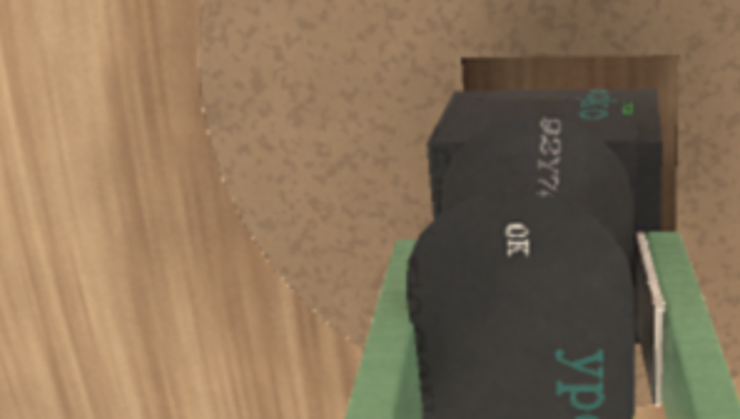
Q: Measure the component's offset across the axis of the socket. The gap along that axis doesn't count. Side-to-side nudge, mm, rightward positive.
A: 1.4 mm
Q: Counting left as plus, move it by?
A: -1.4 mm
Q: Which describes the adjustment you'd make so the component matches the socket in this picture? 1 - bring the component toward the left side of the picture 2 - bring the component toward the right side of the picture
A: 2
